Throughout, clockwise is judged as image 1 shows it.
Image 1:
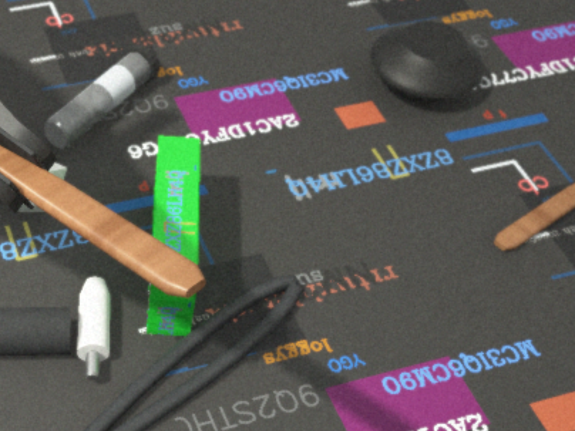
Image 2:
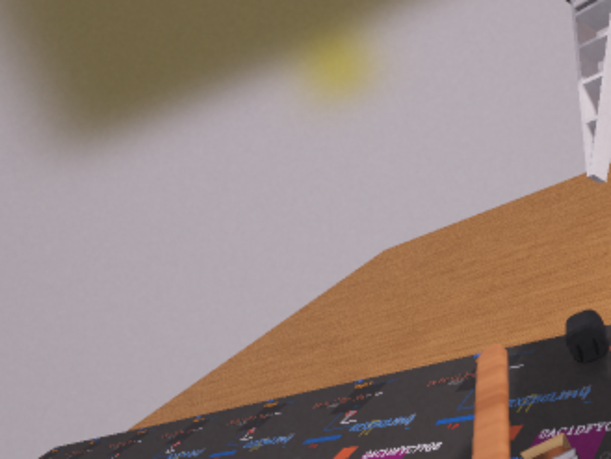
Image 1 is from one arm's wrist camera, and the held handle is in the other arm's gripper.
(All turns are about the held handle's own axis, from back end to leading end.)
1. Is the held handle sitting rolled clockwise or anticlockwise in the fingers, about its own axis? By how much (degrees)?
clockwise, 28°

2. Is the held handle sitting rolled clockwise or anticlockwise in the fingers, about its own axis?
clockwise
